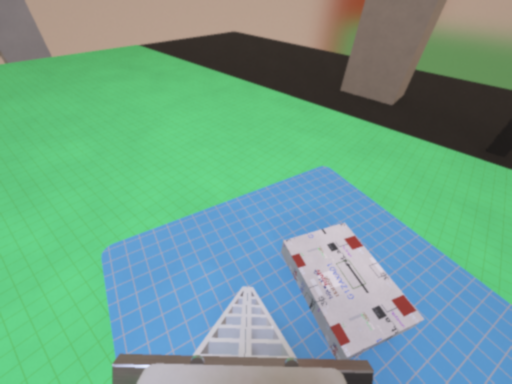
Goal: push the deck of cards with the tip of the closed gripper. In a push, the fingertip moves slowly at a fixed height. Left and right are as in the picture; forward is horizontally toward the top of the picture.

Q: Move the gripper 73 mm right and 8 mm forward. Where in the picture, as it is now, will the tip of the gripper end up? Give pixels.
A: (349, 280)

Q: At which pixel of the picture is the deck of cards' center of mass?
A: (342, 280)

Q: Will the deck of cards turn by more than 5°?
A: No
